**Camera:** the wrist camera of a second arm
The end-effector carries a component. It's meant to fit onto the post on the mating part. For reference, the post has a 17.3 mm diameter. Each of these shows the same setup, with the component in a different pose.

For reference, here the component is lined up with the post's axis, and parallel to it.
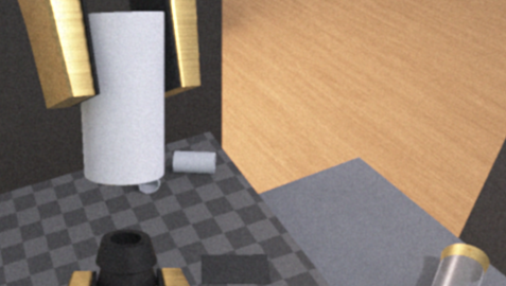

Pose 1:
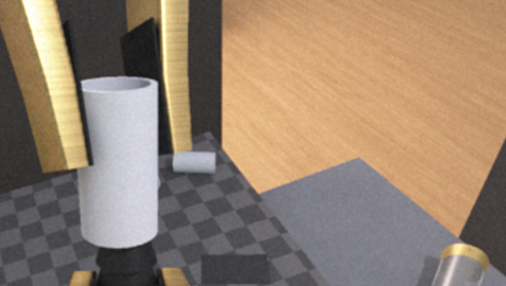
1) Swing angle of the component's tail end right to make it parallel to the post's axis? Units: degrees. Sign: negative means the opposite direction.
+0.1

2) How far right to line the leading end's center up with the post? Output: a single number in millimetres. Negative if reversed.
+1.7

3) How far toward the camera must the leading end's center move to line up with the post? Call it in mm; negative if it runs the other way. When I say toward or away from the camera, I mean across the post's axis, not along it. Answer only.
+0.2
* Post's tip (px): (125, 238)
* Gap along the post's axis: 2.1 mm
